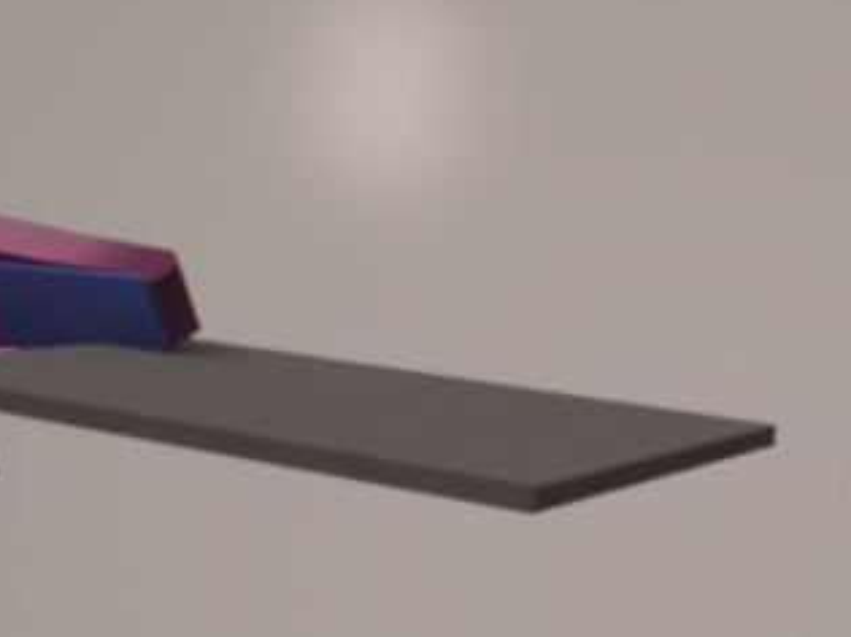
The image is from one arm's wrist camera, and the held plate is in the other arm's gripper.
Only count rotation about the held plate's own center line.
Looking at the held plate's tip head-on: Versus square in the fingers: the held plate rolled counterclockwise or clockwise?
clockwise
